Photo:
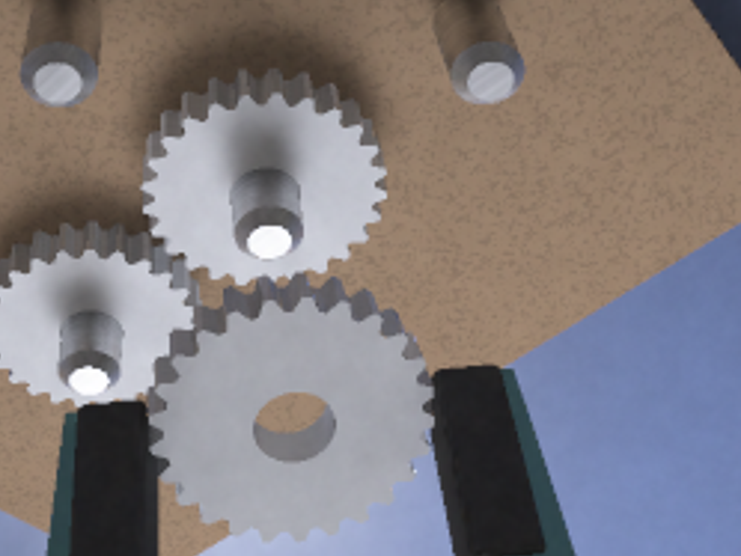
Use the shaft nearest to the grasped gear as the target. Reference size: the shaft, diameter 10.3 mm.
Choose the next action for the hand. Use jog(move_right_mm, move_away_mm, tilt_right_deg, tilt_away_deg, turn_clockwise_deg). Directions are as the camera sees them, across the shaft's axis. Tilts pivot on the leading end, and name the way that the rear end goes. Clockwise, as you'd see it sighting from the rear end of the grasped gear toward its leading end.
jog(-0.4, -5.1, -4, 16, 0)
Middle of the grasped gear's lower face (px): [288, 399]
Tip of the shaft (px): [269, 242]
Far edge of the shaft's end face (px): [271, 258]
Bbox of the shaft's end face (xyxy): [248, 225, 291, 258]
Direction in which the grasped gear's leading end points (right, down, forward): [-0.11, -0.60, 0.79]
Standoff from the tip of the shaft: 26.6 mm
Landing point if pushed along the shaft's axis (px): [274, 267]
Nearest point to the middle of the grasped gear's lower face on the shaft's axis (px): [282, 373]
